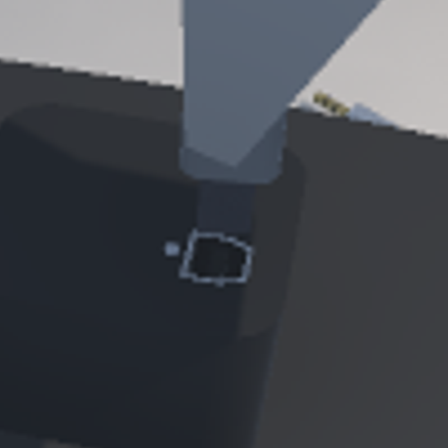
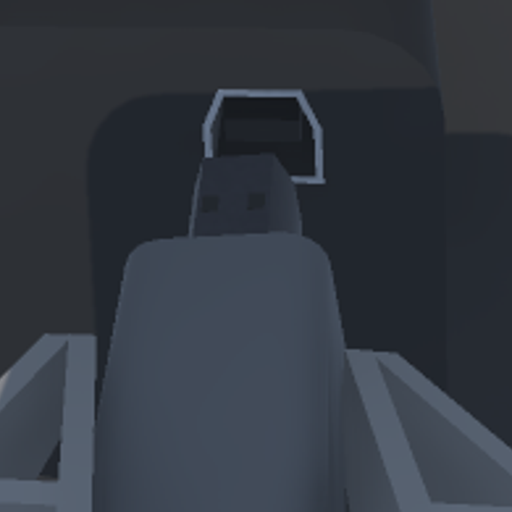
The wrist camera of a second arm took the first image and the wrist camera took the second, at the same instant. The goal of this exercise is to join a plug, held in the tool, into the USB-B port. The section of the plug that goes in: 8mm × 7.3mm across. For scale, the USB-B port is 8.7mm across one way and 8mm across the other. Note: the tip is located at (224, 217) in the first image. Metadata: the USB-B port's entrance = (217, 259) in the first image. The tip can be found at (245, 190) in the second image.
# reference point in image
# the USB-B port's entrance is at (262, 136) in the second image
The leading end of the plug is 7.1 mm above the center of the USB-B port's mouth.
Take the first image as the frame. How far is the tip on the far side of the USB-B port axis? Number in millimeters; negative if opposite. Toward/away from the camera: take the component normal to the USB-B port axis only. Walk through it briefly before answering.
The first image: tip at (224, 217), USB-B port at (217, 259)
The second image: tip at (245, 190), USB-B port at (262, 136)
Let g be the gap along the axis, d the offset away from the first image's camera, and s the offset to the right in the first image
s ≈ 0.1 mm
In the first image it looks 5.8 mm out along the axis: 0.73 g + 0.68 d = 5.8
In the second image it looks -1.0 mm across the axis (right is positive): -0.98 d - 0.19 s = -1.0
Solving: g = 7.0 mm, d = 1.0 mm
Answer: 1.0
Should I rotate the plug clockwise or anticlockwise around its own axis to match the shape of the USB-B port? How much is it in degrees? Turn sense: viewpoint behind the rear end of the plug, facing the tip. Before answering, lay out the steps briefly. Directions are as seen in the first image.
Across its tip, its midline runs from (197, 215) to (250, 220)
Matched to the USB-B port, that would run from (198, 213) to (249, 221)
So it's rolled about 6° anticlockwise
Answer: 6° clockwise
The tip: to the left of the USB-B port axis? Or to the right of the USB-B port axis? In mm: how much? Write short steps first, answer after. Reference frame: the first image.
Tip at (224, 217), USB-B port at (217, 259)
Gap along the axis ≈ 7.1 mm
Pushed straight in, it lands at (219, 254)
Its miss has a component of 0.5 px to the right
Scale that way ≈ 6.98 px/mm
Offset = 0.5 / 6.98 = 0.1 mm
Answer: 0.1 mm right
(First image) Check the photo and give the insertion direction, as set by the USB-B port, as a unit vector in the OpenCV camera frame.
[-0.07, 0.66, 0.75]
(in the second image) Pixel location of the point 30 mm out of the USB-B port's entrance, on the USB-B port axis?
(239, 418)
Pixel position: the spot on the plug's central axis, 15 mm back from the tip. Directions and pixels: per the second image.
(232, 333)
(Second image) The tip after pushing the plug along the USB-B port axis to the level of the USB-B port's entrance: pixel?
(250, 136)
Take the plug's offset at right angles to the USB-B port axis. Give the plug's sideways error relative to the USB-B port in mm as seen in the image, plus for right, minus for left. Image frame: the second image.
-1.0 mm
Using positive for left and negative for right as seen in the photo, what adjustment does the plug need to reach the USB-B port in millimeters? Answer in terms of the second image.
-1.0 mm
